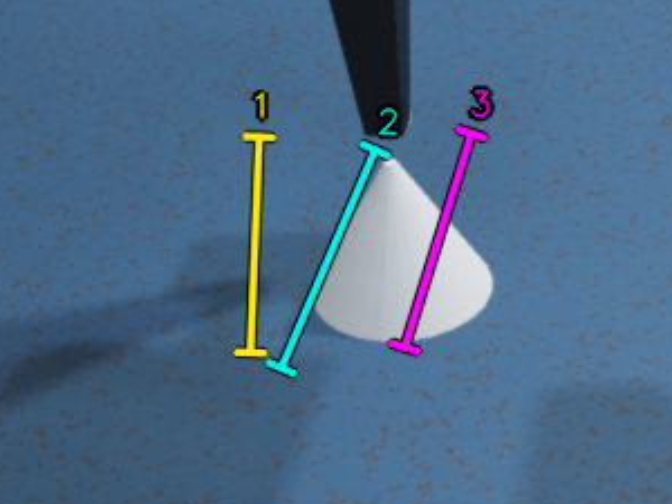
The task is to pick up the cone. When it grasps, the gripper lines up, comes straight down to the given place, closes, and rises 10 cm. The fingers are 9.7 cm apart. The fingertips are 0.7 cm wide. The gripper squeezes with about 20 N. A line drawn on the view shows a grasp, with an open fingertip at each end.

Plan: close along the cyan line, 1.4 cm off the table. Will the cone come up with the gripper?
No.
